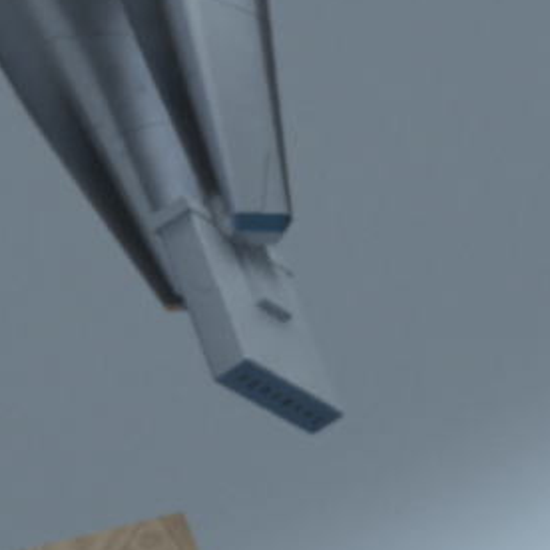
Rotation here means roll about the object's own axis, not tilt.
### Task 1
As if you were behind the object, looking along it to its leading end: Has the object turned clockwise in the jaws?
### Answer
No
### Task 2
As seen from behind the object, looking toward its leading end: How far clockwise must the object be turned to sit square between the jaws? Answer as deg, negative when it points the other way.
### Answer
31
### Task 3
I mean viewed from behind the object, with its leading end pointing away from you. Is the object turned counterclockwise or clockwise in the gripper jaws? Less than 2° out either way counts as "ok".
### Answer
Counterclockwise
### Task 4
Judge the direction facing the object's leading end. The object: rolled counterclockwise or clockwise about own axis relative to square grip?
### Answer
Clockwise
